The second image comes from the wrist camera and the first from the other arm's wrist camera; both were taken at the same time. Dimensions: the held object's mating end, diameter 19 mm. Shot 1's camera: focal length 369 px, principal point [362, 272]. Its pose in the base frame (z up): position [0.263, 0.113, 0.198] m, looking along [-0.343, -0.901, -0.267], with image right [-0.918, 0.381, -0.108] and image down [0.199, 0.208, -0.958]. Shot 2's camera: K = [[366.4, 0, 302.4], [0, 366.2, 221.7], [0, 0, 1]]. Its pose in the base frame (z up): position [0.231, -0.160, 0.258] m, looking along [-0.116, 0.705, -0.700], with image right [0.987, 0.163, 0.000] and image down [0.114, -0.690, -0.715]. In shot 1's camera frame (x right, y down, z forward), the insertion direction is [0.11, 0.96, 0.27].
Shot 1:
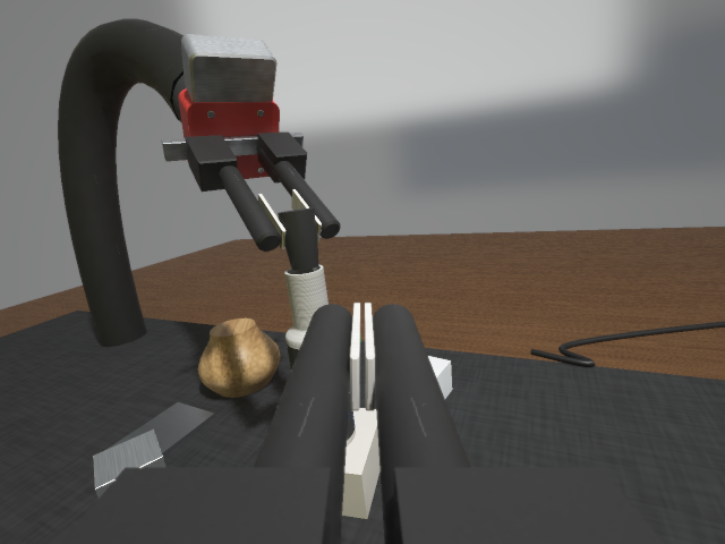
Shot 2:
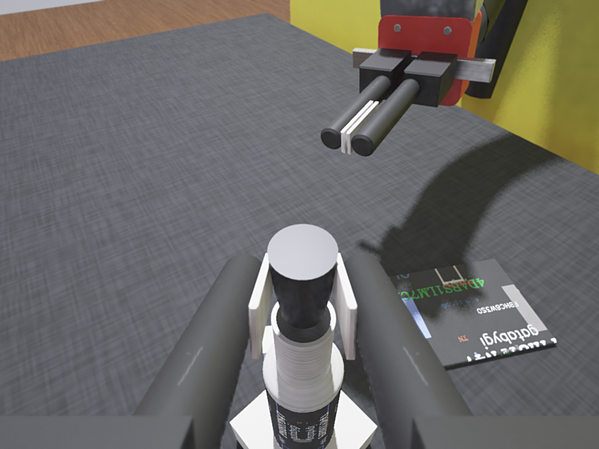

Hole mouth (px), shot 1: [304, 269]
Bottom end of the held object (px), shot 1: [305, 267]
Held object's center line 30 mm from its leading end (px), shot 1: [296, 214]
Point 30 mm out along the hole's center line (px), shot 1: [295, 217]
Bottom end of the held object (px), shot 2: [303, 308]
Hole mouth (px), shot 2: [303, 317]
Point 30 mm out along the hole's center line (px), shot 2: [303, 261]
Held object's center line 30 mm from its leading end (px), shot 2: [302, 255]
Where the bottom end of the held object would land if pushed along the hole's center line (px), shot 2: [303, 311]
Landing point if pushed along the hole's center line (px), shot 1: [305, 270]
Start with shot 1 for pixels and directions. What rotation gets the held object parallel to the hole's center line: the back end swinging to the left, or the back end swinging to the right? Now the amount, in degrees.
Right, 1 degree
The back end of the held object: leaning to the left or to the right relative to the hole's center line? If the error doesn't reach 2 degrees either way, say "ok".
ok
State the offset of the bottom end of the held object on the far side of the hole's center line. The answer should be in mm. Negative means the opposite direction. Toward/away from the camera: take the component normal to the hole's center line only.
-2
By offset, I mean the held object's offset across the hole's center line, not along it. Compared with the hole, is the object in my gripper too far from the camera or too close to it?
It's too close to the camera.
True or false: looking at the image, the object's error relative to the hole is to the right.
True
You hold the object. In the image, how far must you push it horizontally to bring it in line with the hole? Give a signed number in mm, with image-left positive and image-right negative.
+1 mm
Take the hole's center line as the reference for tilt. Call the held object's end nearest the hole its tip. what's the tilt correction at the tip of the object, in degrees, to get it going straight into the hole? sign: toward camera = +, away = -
-3°
